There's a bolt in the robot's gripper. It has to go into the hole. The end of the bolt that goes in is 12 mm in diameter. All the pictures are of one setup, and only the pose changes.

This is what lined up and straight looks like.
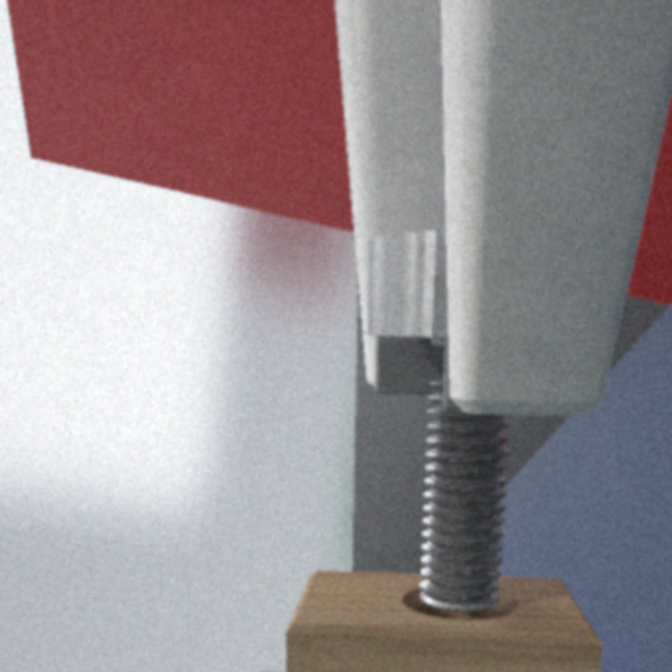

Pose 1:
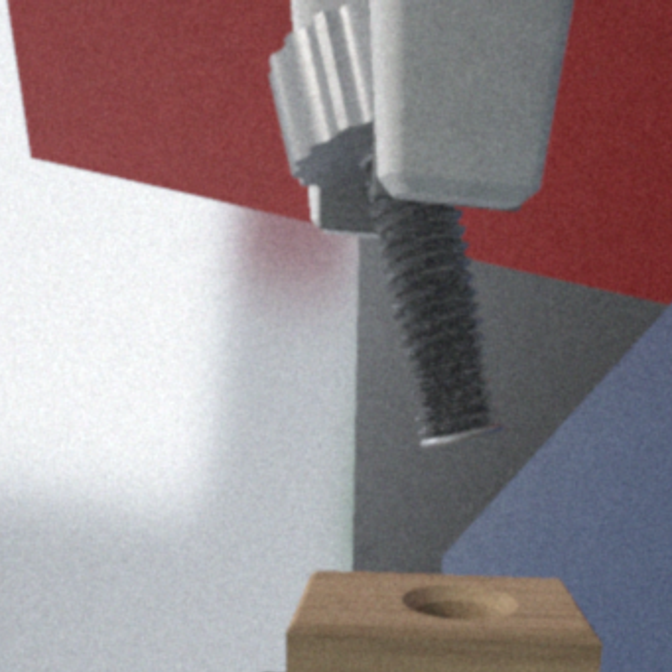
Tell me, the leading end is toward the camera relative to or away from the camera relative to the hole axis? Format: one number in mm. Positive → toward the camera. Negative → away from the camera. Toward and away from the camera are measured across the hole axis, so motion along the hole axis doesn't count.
2.3

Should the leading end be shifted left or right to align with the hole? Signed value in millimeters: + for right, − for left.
0.8

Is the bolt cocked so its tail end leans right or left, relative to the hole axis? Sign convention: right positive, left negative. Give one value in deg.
-15.0

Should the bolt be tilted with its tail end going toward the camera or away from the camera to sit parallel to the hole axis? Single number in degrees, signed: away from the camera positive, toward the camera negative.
-3.4
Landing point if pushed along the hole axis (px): (454, 605)

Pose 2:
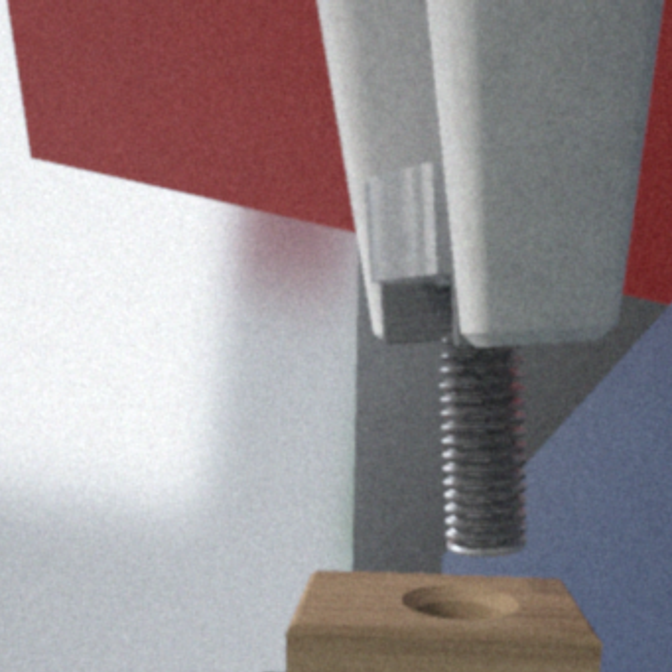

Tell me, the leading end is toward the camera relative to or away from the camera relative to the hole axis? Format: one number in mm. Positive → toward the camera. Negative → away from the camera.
-1.3

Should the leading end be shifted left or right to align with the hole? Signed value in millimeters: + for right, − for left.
-3.5

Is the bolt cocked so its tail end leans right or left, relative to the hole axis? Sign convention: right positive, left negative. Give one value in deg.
-5.1

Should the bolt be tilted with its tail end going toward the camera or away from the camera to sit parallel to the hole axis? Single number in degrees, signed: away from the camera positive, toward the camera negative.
2.2
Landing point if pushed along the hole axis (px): (483, 600)

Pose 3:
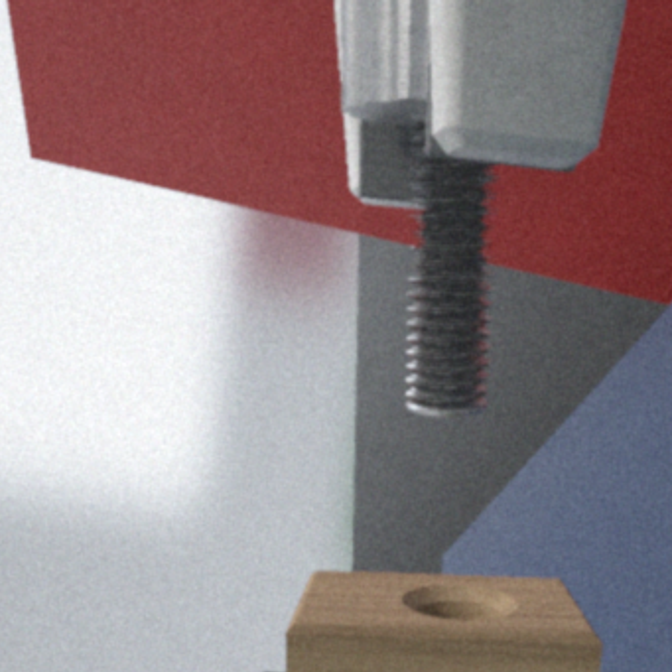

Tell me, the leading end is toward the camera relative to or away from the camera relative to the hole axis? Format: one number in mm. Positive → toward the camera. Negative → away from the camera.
-5.4

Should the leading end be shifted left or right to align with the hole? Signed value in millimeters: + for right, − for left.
3.4

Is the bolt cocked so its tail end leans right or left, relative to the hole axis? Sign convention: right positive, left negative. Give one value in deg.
-0.5

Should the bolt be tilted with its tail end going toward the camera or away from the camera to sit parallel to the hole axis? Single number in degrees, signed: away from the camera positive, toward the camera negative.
7.2
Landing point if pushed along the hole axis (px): (437, 589)

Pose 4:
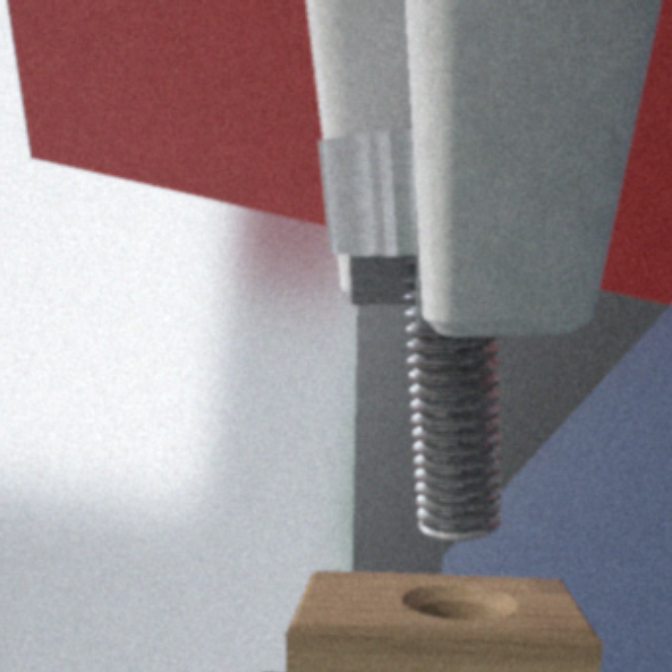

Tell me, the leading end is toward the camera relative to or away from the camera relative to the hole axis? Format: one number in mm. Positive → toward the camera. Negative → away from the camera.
1.8

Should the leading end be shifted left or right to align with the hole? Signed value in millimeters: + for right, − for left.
0.6

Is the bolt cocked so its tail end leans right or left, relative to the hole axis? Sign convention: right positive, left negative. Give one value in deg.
-4.9

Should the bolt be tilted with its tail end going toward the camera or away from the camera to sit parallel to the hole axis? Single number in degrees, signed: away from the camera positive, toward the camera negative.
10.6
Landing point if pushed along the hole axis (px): (455, 604)

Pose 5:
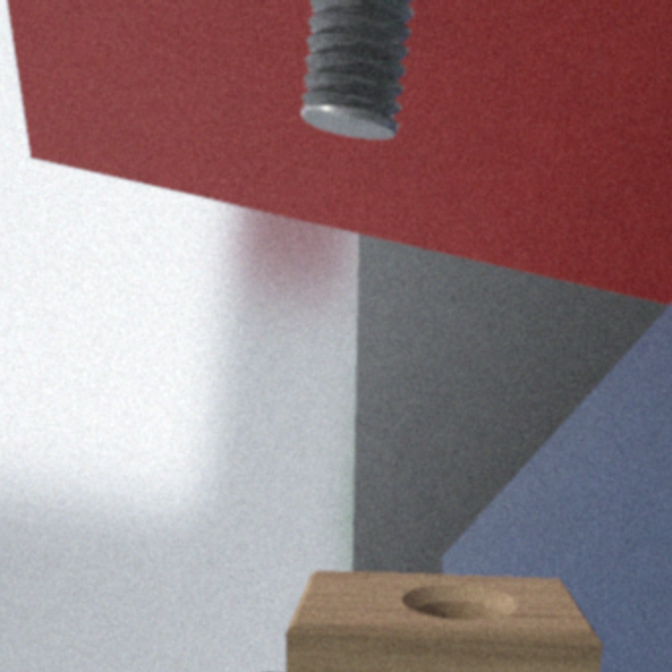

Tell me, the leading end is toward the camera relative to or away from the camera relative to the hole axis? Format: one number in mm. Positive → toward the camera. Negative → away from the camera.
4.9

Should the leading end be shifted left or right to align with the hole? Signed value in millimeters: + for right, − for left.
16.7

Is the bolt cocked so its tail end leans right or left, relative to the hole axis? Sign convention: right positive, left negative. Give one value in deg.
6.5

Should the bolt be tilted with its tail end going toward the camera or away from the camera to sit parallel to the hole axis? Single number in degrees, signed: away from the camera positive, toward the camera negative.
1.7
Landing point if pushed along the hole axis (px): (343, 607)

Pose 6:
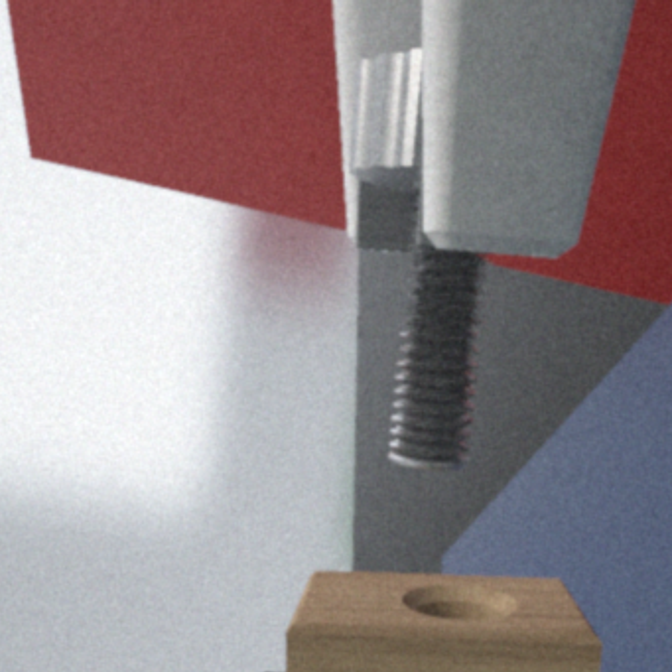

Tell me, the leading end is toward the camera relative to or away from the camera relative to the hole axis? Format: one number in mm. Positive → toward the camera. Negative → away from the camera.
-5.4

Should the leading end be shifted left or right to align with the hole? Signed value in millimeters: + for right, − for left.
5.7

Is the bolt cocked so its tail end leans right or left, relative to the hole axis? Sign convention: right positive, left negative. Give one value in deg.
3.8

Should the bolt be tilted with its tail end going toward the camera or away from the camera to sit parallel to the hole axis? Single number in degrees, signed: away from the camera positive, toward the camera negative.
2.6
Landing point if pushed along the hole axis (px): (422, 588)

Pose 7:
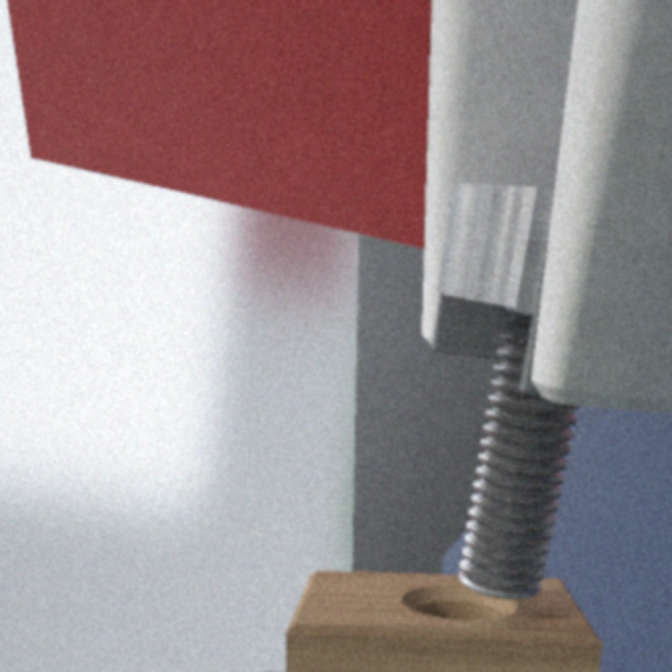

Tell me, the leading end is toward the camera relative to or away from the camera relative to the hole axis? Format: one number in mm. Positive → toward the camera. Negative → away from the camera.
4.9

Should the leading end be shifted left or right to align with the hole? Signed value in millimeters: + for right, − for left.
-5.5

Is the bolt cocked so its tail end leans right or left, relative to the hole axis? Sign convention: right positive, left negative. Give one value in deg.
6.3

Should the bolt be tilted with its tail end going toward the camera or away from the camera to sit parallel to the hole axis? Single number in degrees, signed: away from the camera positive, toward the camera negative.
5.0
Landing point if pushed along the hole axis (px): (497, 614)
